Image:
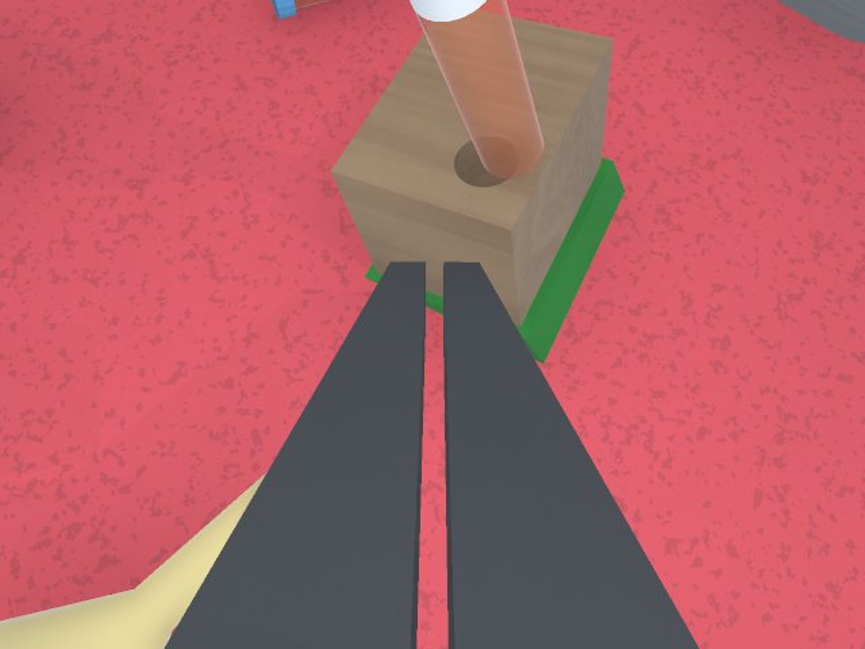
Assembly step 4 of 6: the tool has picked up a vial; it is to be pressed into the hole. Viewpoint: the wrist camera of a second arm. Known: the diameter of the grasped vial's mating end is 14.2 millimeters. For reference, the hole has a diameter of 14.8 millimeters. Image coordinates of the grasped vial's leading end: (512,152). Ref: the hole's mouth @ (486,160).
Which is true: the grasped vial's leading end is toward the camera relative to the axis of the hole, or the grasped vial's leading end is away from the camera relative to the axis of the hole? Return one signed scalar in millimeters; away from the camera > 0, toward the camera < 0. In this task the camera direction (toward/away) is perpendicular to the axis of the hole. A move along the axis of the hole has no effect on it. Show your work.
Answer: Tip at (512,152), hole at (486,160)
Gap along the axis ≈ 1.4 mm
Pushed straight in, it lands at (513,156)
Its miss has a component of 0.7 px away from the camera
Scale that way ≈ 3.46 px/mm
Offset = 0.7 / 3.46 = 0.2 mm
Answer: +0.2
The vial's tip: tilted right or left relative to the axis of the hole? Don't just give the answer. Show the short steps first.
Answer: Tip at (512,152)
30 mm back along its center line: (481,63)
If it were straight, that would be at (504,41)
The difference has a component of 25.0 px left
At about 5.55 px/mm, that's 25.0 / 5.55 = 4.5 mm
Its rear end leans asin(4.5 / 30) = 9° that way, so its tip points right
Answer: Right
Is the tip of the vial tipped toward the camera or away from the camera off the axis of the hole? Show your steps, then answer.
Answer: If it were straight, the vial would be seen about 41° from end-on
It's seen about 34° from end-on
Its rear end leans 41 - 34 = 7° toward the camera, so its tip points away from the camera
Answer: Away
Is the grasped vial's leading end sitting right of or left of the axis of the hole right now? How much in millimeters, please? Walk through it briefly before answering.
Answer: Tip at (512,152), hole at (486,160)
Gap along the axis ≈ 1.4 mm
Pushed straight in, it lands at (513,156)
Its miss has a component of 27.1 px right
Scale that way ≈ 4.47 px/mm
Offset = 27.1 / 4.47 = 6.1 mm
Answer: Right, 6.1 mm
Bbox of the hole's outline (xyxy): [454, 135, 519, 187]
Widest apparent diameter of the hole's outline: 66 px
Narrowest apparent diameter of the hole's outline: 50 px
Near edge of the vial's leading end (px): (516,176)
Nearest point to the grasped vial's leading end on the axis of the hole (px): (485,156)
